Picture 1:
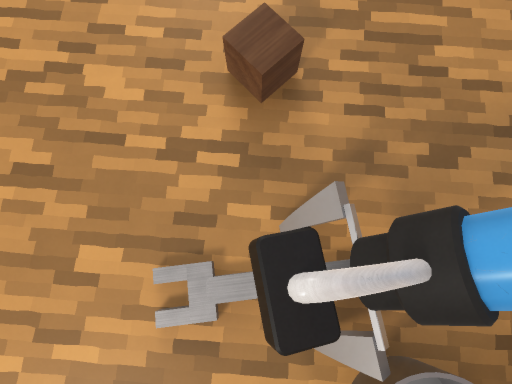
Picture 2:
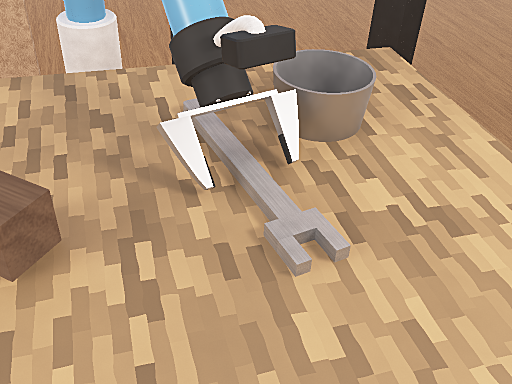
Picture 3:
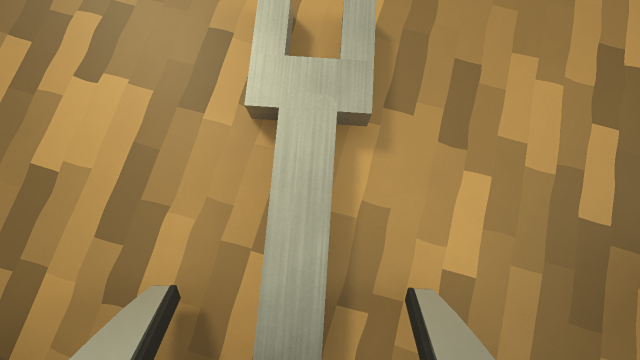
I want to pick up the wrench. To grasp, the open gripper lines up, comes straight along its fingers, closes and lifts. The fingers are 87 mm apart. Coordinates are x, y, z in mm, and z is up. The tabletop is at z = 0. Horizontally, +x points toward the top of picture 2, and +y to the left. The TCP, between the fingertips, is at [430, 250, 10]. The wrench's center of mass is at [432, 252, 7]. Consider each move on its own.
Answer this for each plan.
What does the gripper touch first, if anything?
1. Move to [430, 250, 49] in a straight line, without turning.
Nothing
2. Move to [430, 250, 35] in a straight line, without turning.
Nothing
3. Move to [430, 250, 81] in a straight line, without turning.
Nothing
